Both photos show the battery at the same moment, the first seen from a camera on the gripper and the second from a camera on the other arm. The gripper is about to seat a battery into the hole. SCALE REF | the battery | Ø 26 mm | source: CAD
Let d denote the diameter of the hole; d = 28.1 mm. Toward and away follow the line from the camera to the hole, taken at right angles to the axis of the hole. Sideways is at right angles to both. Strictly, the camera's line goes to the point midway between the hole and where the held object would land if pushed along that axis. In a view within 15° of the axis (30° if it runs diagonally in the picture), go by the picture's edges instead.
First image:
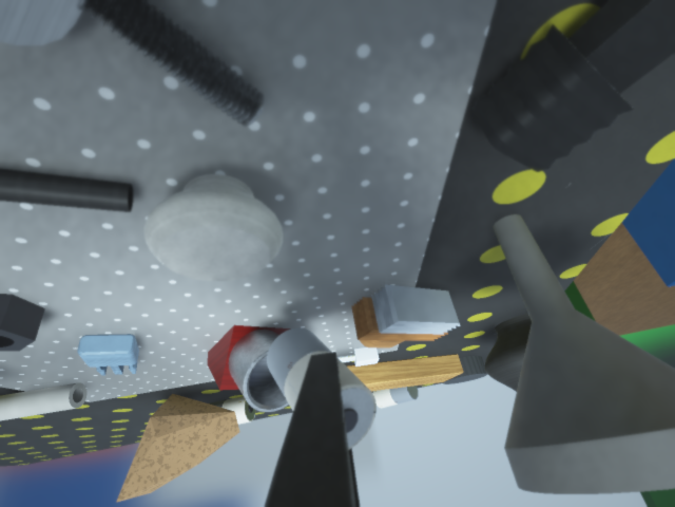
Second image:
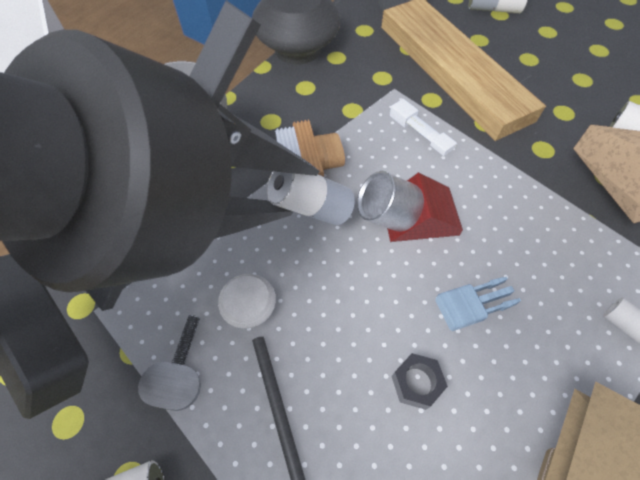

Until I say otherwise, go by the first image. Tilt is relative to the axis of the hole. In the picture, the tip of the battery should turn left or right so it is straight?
left
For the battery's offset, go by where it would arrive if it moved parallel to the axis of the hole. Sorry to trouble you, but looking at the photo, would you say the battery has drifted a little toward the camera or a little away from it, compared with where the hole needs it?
toward
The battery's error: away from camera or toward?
Toward the camera.
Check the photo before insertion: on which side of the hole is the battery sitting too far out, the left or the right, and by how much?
The right, 13.8 mm
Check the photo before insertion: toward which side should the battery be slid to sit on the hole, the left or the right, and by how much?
The left, 13.8 mm
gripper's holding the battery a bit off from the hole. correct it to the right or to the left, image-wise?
to the left
